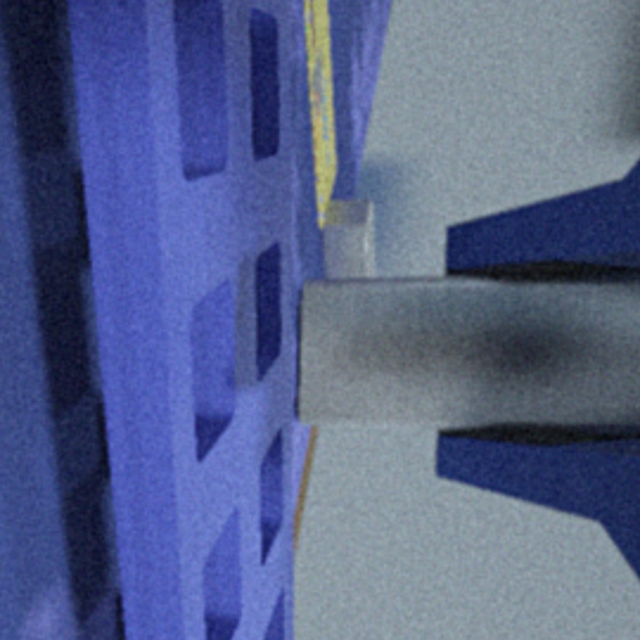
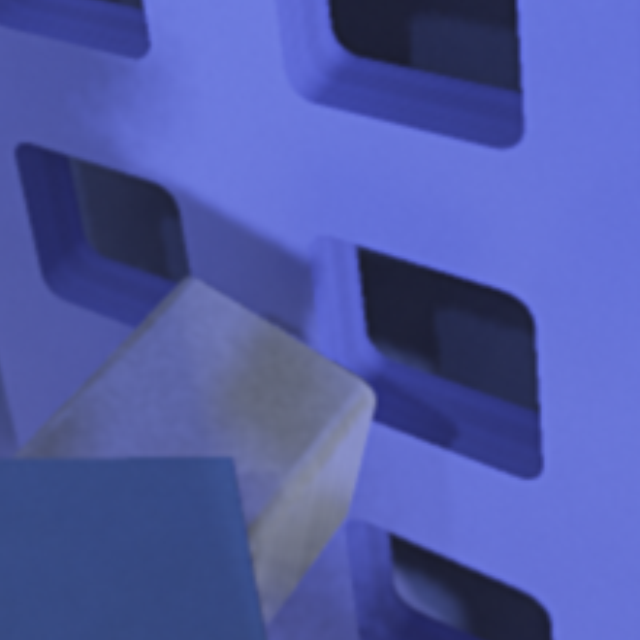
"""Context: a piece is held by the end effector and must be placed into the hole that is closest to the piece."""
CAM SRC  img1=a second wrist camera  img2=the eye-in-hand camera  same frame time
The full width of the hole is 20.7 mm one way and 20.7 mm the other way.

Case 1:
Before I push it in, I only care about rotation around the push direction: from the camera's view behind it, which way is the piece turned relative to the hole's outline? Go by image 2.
Clockwise
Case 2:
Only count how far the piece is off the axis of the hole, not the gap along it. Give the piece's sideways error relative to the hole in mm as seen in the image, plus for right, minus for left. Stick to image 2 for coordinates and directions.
-8.2 mm
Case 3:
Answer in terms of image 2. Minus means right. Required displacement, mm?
-8.2 mm
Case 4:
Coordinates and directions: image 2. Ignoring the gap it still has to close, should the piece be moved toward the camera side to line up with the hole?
Yes
